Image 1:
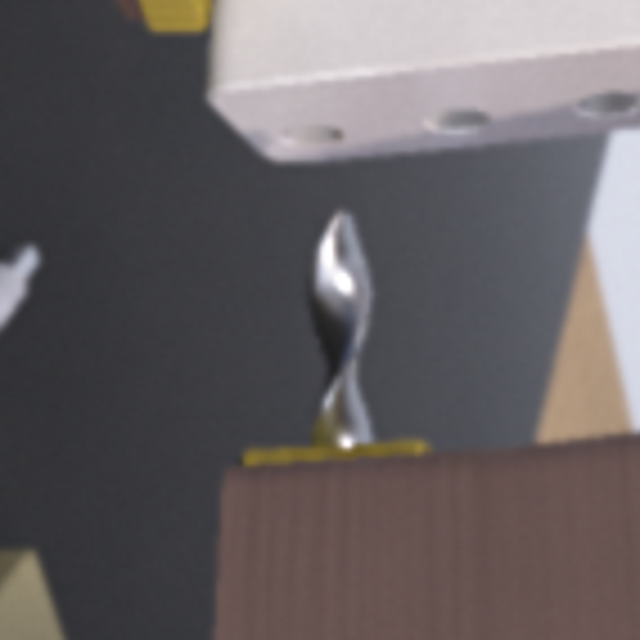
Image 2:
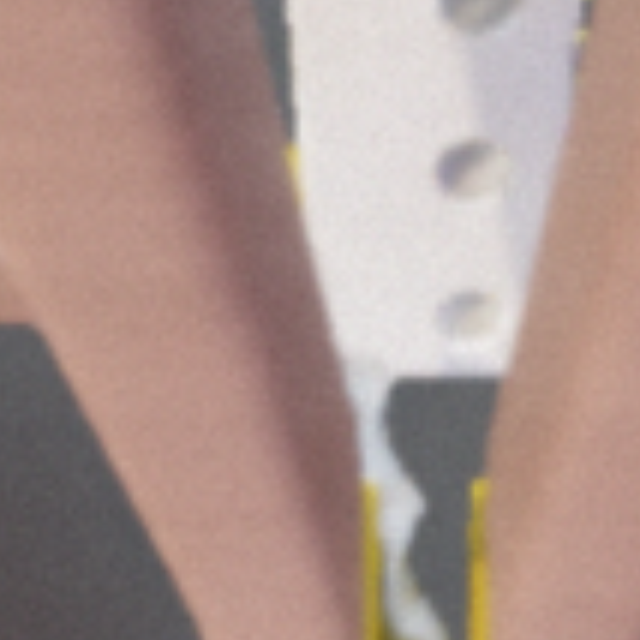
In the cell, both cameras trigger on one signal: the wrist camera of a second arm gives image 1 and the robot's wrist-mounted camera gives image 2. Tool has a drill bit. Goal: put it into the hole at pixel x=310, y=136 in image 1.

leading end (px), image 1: [338, 218]
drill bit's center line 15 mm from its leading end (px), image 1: [340, 385]
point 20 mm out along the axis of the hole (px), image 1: [305, 328]
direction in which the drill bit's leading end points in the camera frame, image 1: [-0.04, -0.96, 0.29]
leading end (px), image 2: [358, 364]
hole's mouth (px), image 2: [470, 320]
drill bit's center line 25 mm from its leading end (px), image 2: [403, 594]
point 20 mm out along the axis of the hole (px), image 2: [474, 483]
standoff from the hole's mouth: 12 mm
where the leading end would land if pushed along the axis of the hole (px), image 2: [360, 265]
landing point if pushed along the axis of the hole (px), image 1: [340, 95]
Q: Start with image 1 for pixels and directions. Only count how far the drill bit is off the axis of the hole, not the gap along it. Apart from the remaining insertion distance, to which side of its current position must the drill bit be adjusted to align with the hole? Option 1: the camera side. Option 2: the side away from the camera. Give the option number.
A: 2
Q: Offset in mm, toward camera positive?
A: 11 mm
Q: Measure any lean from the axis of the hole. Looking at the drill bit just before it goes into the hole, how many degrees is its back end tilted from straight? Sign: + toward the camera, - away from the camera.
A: -9°
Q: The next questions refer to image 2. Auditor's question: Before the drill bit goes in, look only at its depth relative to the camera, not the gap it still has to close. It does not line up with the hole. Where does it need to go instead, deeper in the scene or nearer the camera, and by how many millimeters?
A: Deeper in the scene, 6 mm
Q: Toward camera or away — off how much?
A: 6 mm toward the camera.
